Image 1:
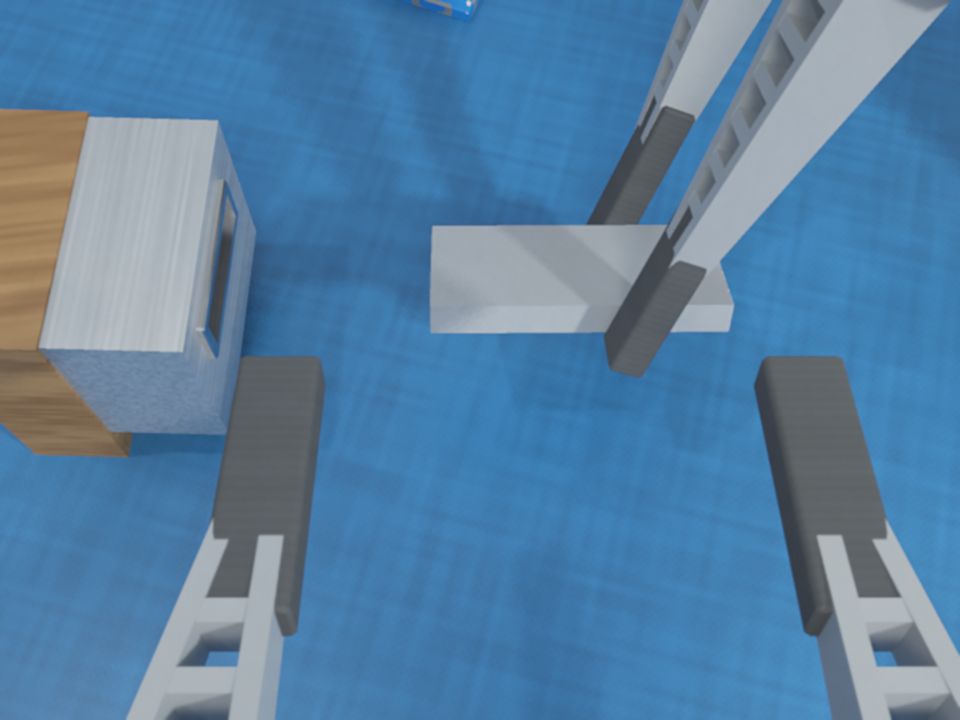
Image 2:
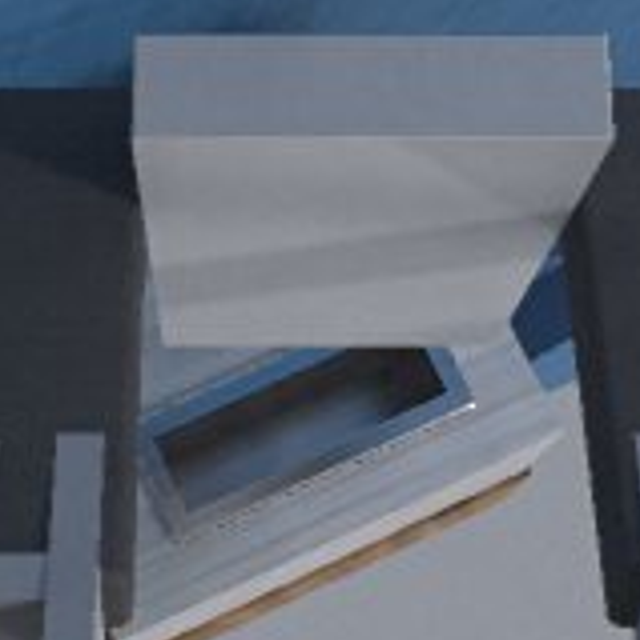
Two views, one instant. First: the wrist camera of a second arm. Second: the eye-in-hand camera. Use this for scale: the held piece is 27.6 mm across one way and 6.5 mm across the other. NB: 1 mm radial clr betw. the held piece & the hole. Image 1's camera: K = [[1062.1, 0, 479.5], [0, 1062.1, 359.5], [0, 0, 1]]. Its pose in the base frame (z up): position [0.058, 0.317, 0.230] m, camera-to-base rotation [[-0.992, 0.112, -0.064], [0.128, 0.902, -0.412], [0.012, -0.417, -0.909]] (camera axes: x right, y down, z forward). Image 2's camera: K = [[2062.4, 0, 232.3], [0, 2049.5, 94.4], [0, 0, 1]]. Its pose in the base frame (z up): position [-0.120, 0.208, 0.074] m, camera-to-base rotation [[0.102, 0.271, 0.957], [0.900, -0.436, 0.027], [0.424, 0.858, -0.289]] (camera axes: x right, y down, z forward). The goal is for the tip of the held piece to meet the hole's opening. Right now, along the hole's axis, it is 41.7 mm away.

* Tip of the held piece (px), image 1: (431, 277)
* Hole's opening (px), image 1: (222, 268)
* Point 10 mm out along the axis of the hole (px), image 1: (272, 269)
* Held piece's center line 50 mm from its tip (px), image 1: (679, 276)
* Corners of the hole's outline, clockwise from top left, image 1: (227, 193), (235, 216), (217, 344), (208, 325)
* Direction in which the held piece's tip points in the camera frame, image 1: [-1.00, 0.01, -0.02]
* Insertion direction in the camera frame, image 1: [-1.00, -0.03, 0.00]
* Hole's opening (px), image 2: (301, 414)
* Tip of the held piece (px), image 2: (327, 308)
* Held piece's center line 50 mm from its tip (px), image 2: (363, 127)
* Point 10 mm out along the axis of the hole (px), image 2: (308, 396)
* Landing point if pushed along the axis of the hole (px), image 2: (296, 403)
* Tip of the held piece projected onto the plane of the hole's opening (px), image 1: (223, 272)
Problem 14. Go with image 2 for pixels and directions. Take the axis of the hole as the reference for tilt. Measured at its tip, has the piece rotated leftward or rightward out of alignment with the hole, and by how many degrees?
Rightward, 2°
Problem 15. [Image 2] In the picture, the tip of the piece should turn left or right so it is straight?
left
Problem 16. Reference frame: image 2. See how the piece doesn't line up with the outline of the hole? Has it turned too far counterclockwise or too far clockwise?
clockwise
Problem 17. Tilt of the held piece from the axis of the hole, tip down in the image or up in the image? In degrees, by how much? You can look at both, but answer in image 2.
Up, 1°
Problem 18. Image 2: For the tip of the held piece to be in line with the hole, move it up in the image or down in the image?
Down
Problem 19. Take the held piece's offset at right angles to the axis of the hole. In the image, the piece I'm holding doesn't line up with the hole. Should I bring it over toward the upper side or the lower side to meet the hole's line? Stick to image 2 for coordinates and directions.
lower
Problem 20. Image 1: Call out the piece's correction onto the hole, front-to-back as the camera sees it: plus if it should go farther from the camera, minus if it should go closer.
-1 mm
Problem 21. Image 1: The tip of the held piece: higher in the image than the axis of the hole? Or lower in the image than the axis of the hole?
Lower
